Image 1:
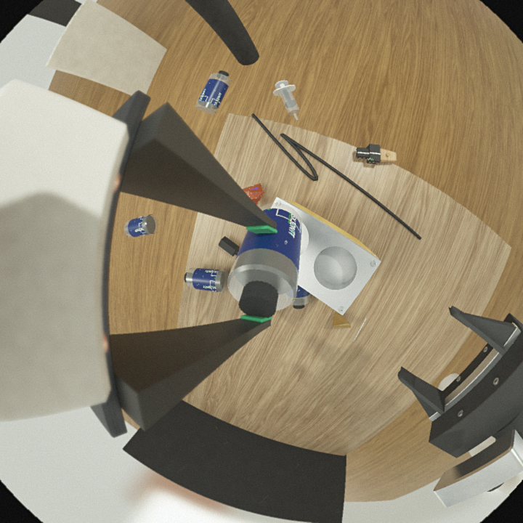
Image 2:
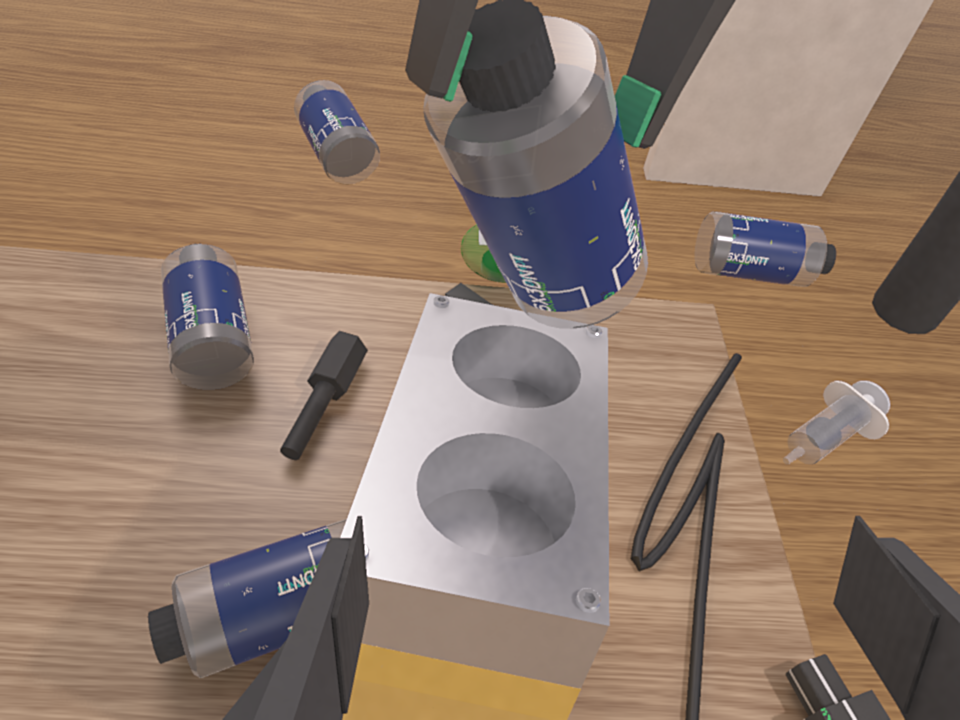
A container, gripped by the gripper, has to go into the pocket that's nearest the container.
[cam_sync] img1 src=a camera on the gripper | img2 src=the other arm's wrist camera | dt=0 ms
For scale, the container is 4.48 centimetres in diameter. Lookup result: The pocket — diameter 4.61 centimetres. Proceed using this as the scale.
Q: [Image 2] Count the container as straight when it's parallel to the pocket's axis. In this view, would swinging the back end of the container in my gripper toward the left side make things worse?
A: Yes

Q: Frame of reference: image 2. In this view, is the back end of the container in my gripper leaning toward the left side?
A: Yes

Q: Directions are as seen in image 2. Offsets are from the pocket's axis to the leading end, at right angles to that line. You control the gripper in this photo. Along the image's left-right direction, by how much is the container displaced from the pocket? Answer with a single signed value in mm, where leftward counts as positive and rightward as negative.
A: -13 mm

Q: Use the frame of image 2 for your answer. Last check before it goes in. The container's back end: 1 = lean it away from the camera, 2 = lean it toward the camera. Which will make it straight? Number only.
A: 1

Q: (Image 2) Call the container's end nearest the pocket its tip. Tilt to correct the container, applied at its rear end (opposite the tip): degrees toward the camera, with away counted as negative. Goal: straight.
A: -28°

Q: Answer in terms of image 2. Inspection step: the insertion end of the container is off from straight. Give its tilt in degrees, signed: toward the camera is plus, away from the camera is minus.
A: -28°

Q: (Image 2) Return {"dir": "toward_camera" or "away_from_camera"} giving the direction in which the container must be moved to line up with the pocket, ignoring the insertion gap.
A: {"dir": "toward_camera"}
